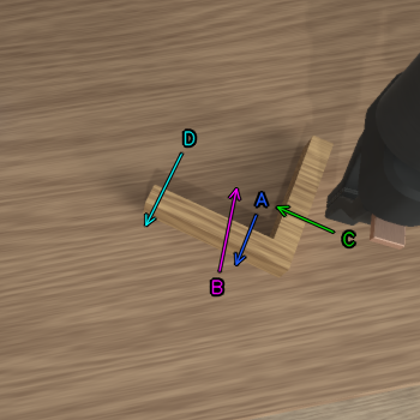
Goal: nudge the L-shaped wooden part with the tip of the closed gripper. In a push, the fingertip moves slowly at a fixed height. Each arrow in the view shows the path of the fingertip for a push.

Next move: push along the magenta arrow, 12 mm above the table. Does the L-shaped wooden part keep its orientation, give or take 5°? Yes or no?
No
